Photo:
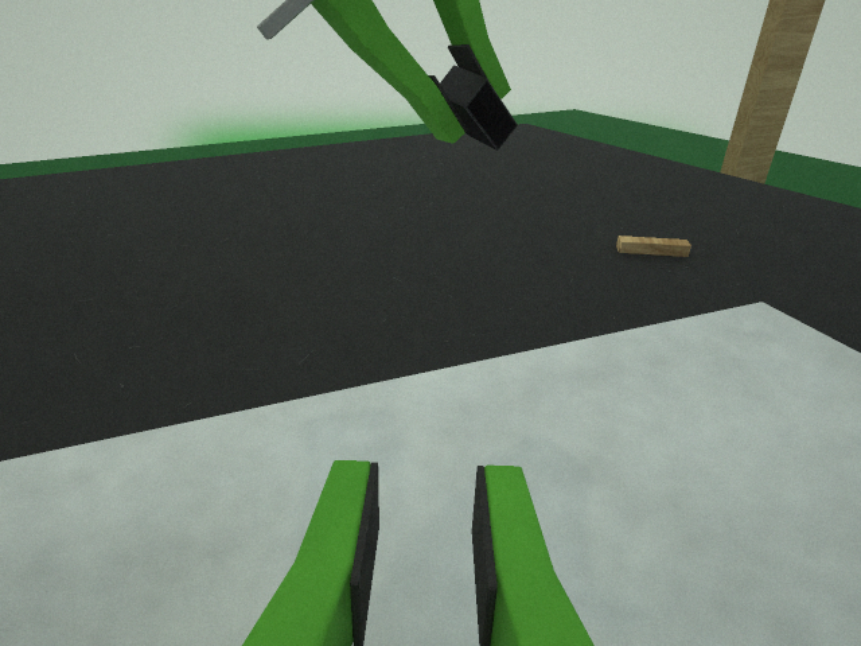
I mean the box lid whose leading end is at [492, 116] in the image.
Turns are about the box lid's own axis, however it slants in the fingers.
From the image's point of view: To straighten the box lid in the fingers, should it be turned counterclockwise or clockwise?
Clockwise
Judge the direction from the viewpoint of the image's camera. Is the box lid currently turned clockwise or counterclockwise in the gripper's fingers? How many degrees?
12 deg counterclockwise
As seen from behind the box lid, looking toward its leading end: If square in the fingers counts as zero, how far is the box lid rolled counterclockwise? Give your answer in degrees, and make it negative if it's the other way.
-12
